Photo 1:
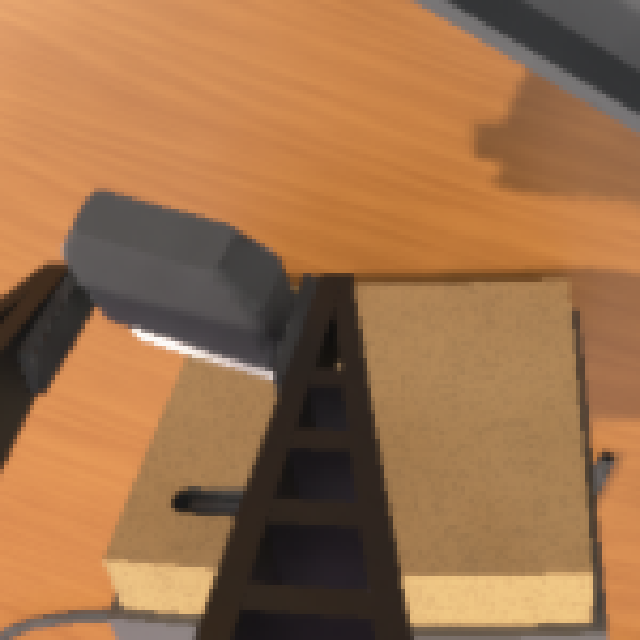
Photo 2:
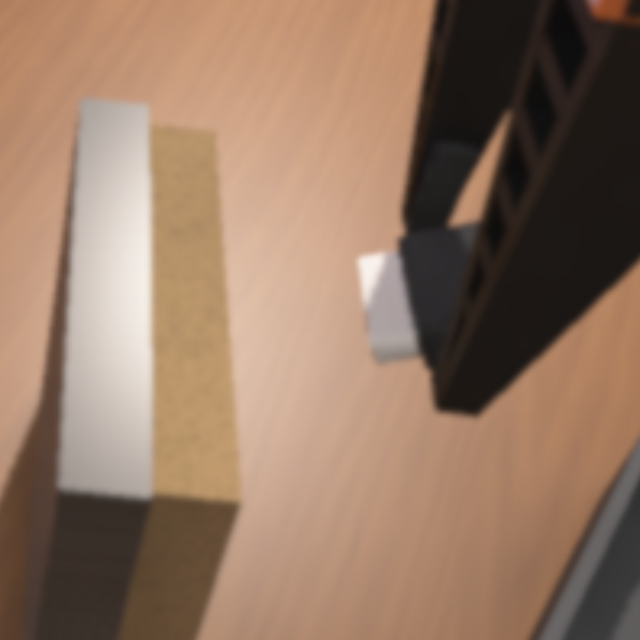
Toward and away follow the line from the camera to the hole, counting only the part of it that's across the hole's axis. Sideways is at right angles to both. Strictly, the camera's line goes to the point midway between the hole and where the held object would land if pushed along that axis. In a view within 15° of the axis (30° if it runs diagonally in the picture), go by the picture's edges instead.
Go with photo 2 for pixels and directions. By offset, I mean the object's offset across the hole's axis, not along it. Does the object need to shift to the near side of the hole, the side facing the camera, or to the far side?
near

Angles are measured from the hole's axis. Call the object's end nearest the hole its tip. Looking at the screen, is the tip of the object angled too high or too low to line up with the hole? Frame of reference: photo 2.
Too low

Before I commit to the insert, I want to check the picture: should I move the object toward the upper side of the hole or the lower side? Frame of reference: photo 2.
Move it toward the upper side in the picture.

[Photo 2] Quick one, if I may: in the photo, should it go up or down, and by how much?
Up, 1.8 mm

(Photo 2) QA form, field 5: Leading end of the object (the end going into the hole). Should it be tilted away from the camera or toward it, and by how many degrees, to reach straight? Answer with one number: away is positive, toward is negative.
-19°
